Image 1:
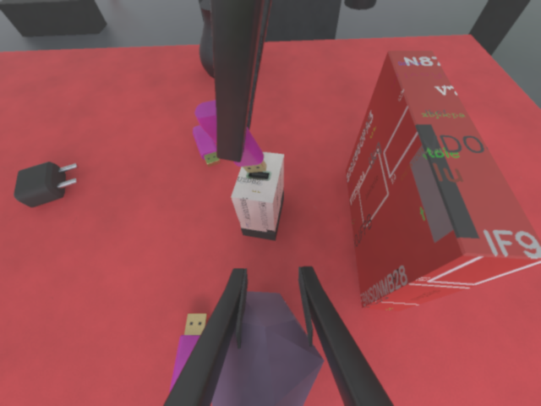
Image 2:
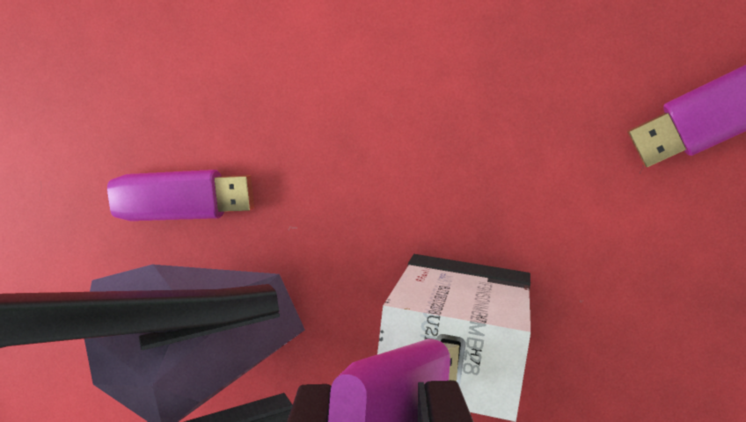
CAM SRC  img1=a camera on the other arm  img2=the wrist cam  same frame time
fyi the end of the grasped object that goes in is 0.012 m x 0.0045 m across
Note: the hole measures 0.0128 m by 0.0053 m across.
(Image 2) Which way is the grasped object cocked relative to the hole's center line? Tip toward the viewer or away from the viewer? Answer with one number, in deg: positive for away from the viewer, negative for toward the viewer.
10.2
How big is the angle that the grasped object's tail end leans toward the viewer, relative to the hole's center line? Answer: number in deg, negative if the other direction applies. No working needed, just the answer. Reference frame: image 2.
10.2
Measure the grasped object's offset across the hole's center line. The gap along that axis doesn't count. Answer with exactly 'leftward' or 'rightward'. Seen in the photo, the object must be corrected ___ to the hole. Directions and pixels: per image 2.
leftward
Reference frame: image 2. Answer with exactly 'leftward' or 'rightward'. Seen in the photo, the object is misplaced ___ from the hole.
rightward
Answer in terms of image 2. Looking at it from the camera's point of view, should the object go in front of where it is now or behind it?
behind
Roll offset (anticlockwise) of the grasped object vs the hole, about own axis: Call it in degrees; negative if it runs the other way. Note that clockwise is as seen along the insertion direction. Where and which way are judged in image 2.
6.4
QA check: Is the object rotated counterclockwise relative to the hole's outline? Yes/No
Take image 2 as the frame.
Yes
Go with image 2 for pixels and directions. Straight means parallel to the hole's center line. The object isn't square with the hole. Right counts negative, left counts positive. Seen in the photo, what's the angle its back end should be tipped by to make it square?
-16.7°
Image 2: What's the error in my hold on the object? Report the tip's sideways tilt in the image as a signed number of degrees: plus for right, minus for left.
16.7°
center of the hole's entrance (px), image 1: (258, 174)
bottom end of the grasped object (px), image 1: (257, 168)
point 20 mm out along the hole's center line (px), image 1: (255, 151)
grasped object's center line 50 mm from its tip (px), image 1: (214, 113)
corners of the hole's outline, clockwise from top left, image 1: (249, 170), (269, 172), (268, 179), (247, 176)
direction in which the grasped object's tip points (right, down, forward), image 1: [0.29, 0.31, 0.91]
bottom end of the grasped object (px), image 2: (449, 367)
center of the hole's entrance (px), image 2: (448, 362)
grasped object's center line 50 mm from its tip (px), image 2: (355, 410)
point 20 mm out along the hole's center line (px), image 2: (438, 398)
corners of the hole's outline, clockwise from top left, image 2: (441, 337), (461, 341), (454, 387), (434, 383)
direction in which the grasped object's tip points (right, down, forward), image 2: [0.45, 0.07, 0.89]
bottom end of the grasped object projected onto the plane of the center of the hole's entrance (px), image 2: (451, 360)
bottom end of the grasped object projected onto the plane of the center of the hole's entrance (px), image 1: (257, 173)
